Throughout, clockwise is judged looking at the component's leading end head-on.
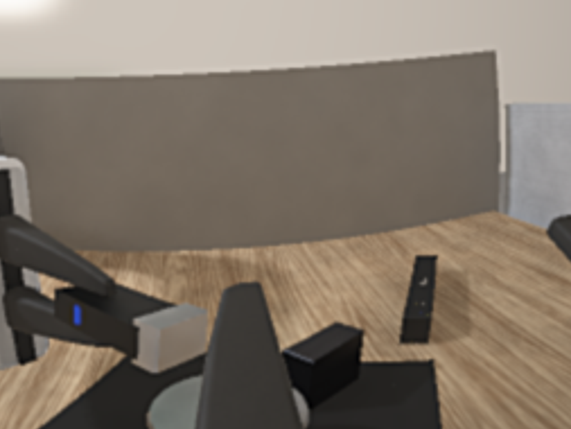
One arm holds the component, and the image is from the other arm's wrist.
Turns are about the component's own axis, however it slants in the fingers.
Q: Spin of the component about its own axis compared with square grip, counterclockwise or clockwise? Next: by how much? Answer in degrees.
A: 8° clockwise
